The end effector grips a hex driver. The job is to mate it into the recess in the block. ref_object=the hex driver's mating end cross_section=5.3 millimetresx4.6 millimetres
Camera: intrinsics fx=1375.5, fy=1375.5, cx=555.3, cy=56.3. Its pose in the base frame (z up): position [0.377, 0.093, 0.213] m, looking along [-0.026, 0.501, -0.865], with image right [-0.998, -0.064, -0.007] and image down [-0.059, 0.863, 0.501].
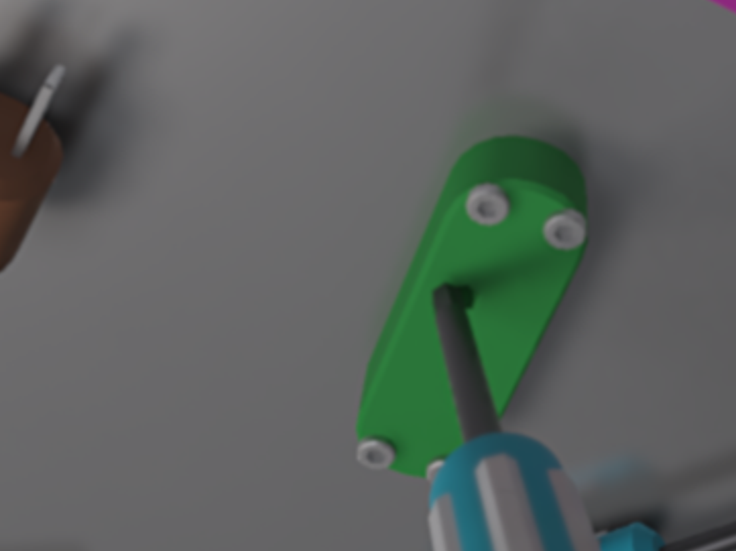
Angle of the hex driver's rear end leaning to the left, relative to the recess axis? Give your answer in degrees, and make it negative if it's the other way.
-8
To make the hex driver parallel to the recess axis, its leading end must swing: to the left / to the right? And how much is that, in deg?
right, 8 degrees
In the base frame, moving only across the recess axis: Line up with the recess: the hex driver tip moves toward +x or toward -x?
-x
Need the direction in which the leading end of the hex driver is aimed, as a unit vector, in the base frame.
[0.16, 0.32, -0.93]
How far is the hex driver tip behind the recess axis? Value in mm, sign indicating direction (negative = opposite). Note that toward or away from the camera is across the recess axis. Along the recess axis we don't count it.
-2.0
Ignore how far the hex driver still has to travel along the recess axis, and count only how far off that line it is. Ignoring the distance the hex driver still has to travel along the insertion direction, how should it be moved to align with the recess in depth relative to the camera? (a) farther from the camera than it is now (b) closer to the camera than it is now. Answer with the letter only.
a
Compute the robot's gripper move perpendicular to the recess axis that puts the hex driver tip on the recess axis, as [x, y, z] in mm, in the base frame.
[-2.5, 2.1, 0.0]
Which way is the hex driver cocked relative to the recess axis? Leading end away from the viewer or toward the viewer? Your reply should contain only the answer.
away
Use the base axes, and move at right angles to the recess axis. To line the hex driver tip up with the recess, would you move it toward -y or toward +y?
+y
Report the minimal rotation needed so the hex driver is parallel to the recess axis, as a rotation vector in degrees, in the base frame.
[-19, 10, 0]
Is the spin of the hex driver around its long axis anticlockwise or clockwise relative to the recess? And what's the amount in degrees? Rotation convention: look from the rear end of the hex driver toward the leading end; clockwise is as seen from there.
anticlockwise, 21 degrees
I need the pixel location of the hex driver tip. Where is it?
(445, 296)
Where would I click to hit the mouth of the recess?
(461, 298)
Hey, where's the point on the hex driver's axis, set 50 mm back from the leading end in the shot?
(483, 438)
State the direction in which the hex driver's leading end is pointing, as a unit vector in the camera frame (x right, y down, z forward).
[-0.18, -0.20, 0.96]
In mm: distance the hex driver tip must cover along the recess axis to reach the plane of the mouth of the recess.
2.0 mm
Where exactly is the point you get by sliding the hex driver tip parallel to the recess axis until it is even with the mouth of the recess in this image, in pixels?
(446, 288)
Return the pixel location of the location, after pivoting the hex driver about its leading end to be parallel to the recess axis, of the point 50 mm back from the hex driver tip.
(417, 538)
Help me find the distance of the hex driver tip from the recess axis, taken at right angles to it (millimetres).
3.3 mm
